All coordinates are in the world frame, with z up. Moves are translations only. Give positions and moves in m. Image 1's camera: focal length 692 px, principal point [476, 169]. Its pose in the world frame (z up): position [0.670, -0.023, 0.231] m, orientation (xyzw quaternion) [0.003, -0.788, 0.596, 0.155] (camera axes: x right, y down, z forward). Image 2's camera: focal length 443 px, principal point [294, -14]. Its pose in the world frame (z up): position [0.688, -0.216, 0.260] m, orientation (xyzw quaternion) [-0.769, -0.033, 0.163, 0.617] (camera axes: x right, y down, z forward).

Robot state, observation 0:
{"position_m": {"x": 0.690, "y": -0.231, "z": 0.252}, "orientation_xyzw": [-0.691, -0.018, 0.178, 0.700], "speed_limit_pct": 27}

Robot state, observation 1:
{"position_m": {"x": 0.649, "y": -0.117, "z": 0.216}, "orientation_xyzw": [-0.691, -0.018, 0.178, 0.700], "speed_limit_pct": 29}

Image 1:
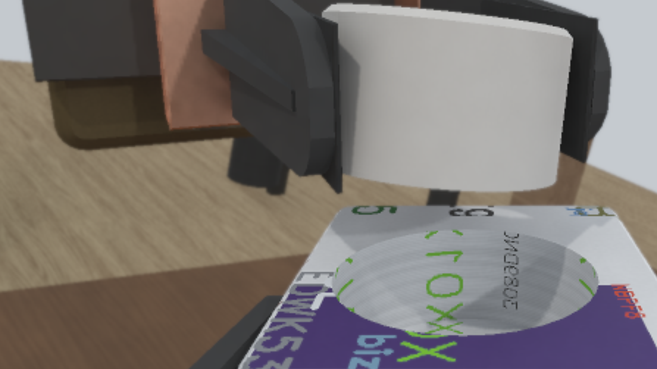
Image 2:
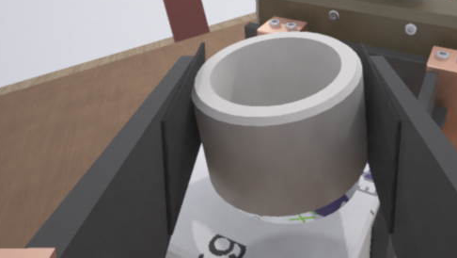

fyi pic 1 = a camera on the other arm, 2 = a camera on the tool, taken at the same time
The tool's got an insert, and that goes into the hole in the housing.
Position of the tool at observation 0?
{"x": 0.690, "y": -0.231, "z": 0.252}
